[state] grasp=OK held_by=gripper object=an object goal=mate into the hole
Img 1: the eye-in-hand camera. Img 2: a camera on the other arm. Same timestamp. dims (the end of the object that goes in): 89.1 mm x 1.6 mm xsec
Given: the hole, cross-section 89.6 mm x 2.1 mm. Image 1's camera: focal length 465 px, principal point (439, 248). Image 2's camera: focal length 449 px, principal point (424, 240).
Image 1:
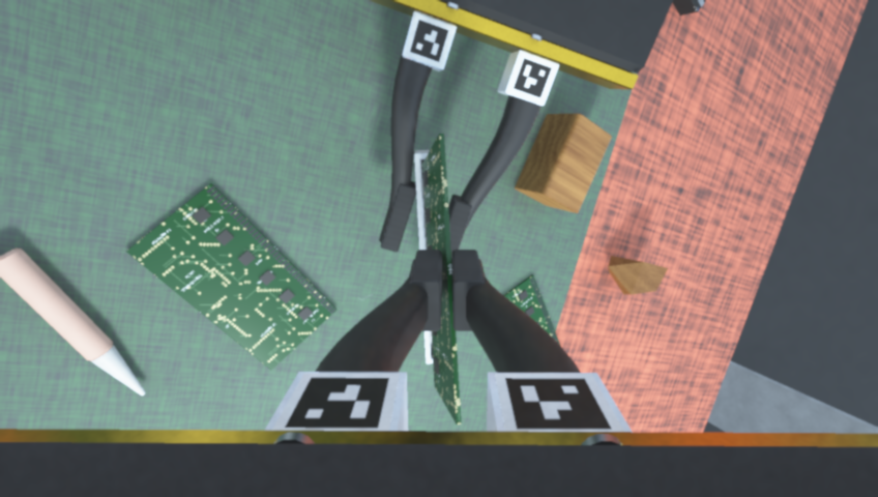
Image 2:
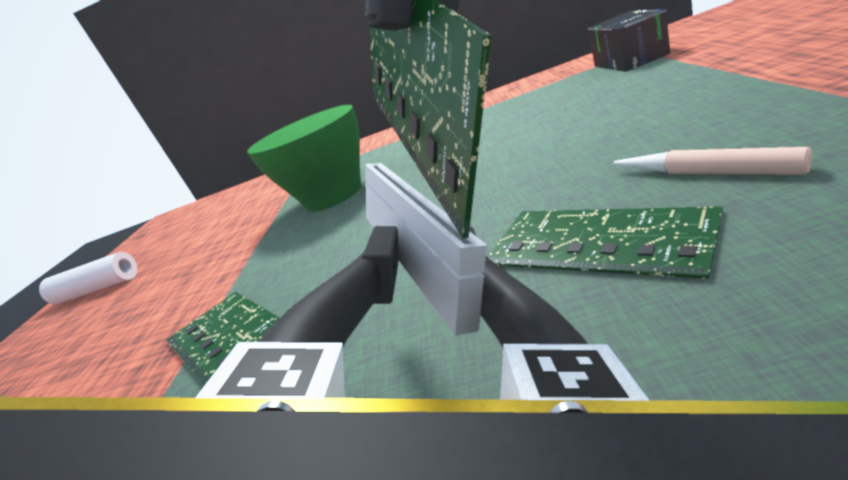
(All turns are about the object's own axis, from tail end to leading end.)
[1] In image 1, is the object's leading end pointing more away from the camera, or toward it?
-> away
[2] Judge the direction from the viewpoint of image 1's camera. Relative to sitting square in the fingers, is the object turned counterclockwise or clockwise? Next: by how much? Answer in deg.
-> counterclockwise, 3°
